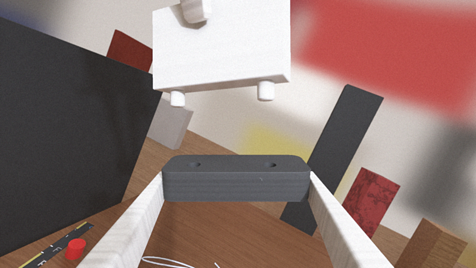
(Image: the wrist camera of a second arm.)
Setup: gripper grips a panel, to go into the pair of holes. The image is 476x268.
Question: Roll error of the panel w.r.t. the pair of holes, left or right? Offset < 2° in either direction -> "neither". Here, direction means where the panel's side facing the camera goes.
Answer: left
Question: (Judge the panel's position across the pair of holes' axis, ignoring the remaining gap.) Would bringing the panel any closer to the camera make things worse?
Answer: Yes
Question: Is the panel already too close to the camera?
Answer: Yes
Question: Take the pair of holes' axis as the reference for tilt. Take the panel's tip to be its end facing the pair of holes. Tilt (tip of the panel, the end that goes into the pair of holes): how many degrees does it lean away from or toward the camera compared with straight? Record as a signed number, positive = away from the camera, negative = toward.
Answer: -13°
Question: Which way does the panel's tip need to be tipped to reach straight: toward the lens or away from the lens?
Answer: Away from the lens, by 13°.
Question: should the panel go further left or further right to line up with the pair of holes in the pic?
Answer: further right
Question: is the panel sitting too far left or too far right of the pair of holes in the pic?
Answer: too far left
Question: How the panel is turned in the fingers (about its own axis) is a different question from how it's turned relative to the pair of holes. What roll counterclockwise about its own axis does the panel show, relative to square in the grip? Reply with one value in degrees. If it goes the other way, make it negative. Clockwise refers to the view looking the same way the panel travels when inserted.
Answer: 17
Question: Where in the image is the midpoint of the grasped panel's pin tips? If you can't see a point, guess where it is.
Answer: x=217, y=103
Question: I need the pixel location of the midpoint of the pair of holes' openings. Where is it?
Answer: x=231, y=164
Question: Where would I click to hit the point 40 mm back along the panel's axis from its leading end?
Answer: x=217, y=19
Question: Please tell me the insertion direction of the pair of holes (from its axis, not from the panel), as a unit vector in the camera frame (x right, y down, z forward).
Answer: [0.00, 0.98, 0.22]
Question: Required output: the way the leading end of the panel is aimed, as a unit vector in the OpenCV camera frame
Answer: [0.01, 1.00, -0.01]
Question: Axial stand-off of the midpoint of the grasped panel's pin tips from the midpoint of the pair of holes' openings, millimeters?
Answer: 39.4 mm
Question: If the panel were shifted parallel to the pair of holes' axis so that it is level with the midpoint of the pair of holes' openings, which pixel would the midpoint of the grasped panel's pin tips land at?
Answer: x=219, y=181
